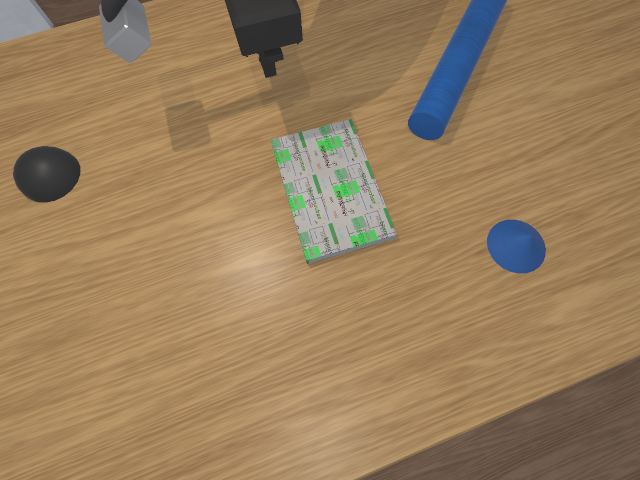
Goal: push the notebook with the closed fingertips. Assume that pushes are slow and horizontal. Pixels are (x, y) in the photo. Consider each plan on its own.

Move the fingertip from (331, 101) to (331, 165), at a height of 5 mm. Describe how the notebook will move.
It slides along with almost no turn.

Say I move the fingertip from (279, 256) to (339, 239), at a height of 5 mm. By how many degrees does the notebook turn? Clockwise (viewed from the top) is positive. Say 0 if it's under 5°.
-22

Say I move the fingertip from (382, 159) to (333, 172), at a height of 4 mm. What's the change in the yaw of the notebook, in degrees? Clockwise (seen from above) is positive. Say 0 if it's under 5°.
-7

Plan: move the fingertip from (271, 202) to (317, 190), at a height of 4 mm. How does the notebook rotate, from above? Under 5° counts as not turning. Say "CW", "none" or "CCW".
none

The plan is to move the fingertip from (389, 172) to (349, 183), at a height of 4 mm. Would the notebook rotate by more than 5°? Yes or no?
No

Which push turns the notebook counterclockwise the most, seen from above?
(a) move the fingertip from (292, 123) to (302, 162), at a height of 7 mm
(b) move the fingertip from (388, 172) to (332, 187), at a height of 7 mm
(a)

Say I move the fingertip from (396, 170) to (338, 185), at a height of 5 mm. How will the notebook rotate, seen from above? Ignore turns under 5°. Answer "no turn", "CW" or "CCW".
no turn

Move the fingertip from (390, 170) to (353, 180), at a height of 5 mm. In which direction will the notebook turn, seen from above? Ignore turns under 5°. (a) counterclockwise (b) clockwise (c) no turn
c

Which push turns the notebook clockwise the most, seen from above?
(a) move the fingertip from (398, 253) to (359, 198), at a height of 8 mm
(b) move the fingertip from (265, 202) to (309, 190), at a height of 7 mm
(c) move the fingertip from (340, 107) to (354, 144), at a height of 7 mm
(c)
